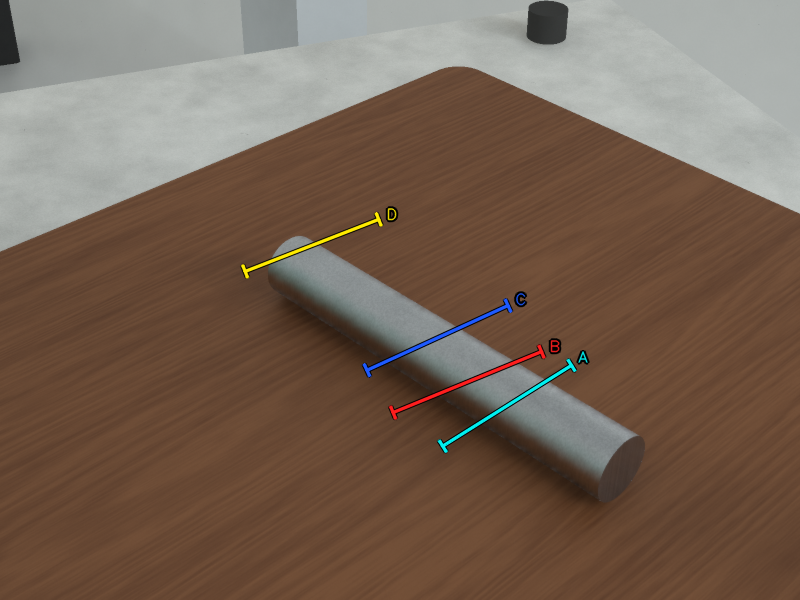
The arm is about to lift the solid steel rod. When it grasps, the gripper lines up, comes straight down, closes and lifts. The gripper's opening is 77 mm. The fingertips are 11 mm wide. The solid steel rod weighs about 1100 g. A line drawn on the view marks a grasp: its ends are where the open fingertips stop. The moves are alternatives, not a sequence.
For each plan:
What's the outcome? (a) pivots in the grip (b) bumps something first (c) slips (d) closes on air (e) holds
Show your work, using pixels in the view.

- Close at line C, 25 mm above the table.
Open fingertips: (366, 370) and (508, 305)
Way in: clear.
The fingers overlap it by 4 mm from their tips.
They meet a corner or a slope.
That's too steep for friction to hold.
Answer: c

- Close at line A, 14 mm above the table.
Open fingertips: (442, 446) and (571, 365)
Way in: clear.
The fingers overlap it by 16 mm from their tips.
Width at the pads: 29 mm
Once gripped, the pads press on it head-on.
Weight: about 1100 g
Center of mass: (439, 356), 42 mm horizontally from the middle of where it's gripped
That's more twist than the pads can resist.
Answer: a
